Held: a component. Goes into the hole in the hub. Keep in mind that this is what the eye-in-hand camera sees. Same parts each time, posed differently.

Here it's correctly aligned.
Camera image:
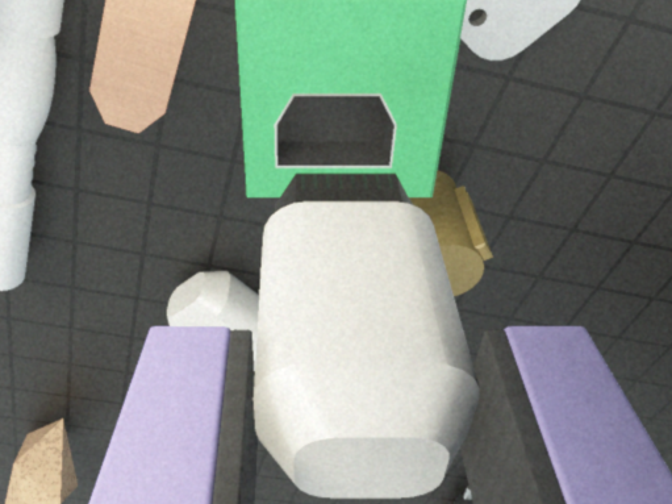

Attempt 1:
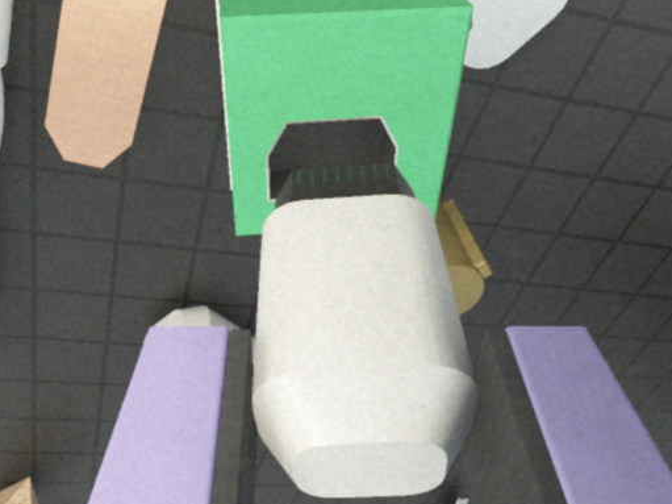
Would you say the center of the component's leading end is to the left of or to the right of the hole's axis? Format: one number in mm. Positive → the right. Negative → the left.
-0.1
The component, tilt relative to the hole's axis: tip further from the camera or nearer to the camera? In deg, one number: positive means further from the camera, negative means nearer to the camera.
-1
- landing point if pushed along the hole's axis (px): [331, 159]
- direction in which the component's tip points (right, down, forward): [0.00, -0.64, 0.77]
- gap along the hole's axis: 11.7 mm

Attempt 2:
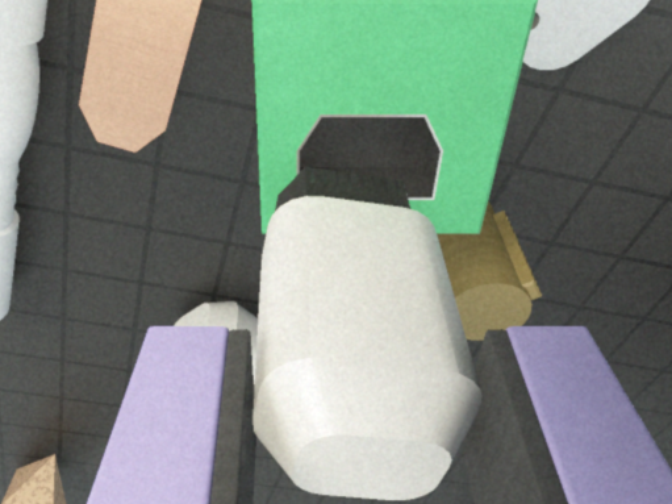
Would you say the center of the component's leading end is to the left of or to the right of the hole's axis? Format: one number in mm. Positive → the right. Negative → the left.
-4.9
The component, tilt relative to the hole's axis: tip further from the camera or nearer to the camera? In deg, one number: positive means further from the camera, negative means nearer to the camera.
0
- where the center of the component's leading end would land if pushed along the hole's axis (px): [341, 190]
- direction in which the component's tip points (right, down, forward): [0.00, -0.61, 0.80]
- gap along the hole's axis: 4.8 mm

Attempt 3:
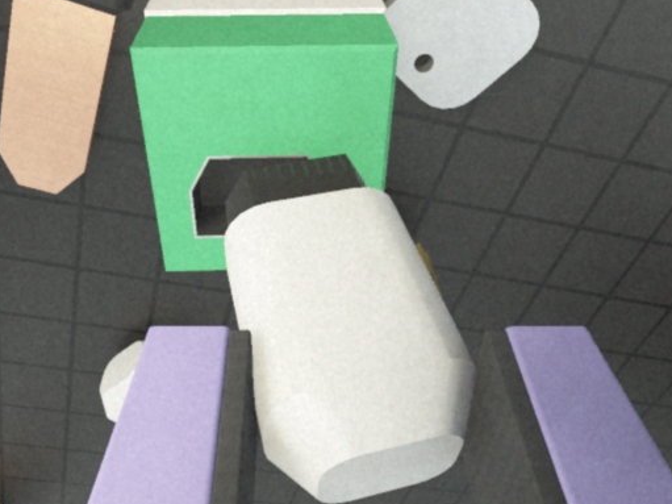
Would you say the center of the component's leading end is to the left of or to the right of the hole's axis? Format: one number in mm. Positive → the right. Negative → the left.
5.5
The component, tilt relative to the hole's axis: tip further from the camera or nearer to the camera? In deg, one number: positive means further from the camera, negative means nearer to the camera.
-10
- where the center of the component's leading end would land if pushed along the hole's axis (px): [293, 175]
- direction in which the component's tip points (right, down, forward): [-0.24, -0.67, 0.70]
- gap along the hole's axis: 5.9 mm

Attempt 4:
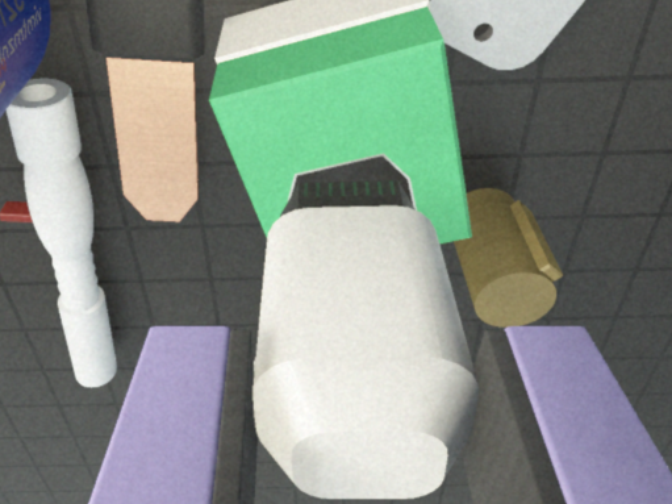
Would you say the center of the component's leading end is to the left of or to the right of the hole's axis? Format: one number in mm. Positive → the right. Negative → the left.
-0.6
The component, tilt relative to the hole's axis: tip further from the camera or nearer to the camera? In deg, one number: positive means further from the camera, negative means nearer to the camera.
3
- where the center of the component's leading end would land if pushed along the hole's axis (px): [342, 172]
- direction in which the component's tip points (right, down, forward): [0.02, -0.56, 0.83]
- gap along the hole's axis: 12.5 mm

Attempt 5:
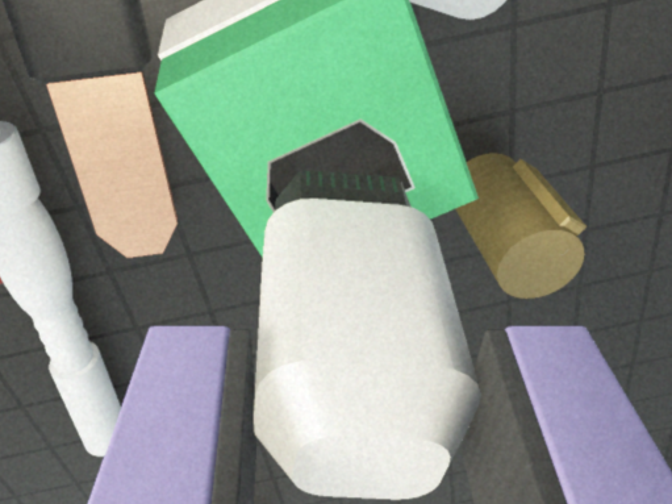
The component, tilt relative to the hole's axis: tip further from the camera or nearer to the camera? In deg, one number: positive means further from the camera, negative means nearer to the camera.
-2
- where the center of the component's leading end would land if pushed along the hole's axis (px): [337, 193]
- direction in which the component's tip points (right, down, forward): [0.00, -0.60, 0.80]
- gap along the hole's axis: 4.9 mm
